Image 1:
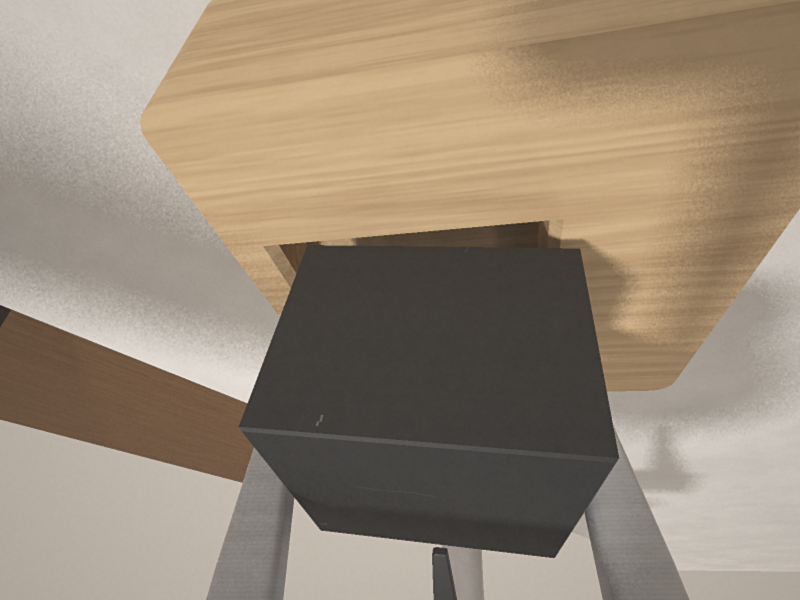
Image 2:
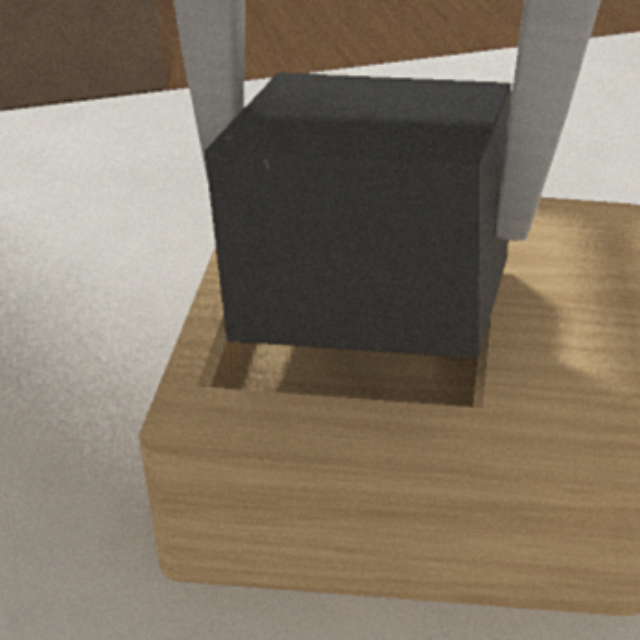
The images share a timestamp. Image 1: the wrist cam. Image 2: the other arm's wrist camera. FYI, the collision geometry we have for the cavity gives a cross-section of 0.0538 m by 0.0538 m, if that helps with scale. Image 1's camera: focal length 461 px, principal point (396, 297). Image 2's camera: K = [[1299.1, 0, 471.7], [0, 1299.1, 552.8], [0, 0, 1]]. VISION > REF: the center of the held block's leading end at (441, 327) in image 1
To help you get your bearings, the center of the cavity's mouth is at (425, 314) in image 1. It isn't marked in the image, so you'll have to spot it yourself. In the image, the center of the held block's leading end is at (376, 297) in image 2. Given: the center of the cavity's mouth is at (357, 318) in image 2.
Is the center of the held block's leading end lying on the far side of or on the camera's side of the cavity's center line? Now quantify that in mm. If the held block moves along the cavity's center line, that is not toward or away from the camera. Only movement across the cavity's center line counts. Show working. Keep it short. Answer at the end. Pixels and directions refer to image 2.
Image 2: leading end at (376, 297), cavity at (357, 318)
Image 1: leading end at (441, 327), cavity at (425, 314)
Let g be the gap along the axis, d the offset away from image 2's camera, and s the offset to the right in image 2
s ≈ 4.1 mm
In image 2 it looks 4.5 mm out along the axis: 0.84 g + 0.54 d = 4.5
In image 1 it looks 3.1 mm out along the axis: 0.85 g - 0.51 d - 0.15 s = 3.1
Solving: g = 4.8 mm, d = 0.8 mm
=> 0.8 mm to the far side

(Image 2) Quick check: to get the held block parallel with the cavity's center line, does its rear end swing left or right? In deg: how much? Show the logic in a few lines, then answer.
Leading end at (376, 297)
30 mm back along its center line: (370, 159)
If it were straight, that would be at (375, 167)
The difference has a component of 5.2 px left
At about 4.99 px/mm, that's 5.2 / 4.99 = 1.0 mm
Its rear end leans asin(1.0 / 30) = 2° that way, so its leading end points right
=> 2° right

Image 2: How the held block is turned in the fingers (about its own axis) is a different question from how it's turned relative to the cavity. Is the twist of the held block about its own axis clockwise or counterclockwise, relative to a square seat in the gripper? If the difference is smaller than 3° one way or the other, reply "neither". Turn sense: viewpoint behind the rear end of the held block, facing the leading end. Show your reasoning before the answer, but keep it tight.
Across its leading end, its midline runs from (260, 290) to (494, 304)
Square in the fingers, that would run from (261, 289) to (494, 306)
So it's rolled about 1° counterclockwise
=> neither

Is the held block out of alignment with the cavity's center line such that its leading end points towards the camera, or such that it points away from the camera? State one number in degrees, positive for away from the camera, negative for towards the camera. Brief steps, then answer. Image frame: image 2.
If it were straight, the held block would be seen about 58° from end-on
It's seen about 66° from end-on
Its rear end leans 66 - 58 = 8° away from the camera, so its leading end points towards the camera
=> -8

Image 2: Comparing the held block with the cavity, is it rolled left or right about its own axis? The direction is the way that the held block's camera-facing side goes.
Left

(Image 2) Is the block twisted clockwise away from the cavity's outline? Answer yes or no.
Yes

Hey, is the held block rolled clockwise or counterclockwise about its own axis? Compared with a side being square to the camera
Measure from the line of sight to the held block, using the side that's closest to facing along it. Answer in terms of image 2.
Clockwise
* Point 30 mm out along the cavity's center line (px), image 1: (422, 438)
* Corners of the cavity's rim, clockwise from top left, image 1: (276, 251), (551, 227), (535, 360), (348, 366)
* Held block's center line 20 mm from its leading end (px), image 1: (434, 406)
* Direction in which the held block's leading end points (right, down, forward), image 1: [0.13, -0.75, 0.65]
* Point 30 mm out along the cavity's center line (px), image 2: (355, 191)
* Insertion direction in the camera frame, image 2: [-0.05, 0.73, 0.68]
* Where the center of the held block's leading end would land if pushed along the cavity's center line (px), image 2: (376, 316)
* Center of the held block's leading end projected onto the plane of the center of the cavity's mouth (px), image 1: (441, 310)
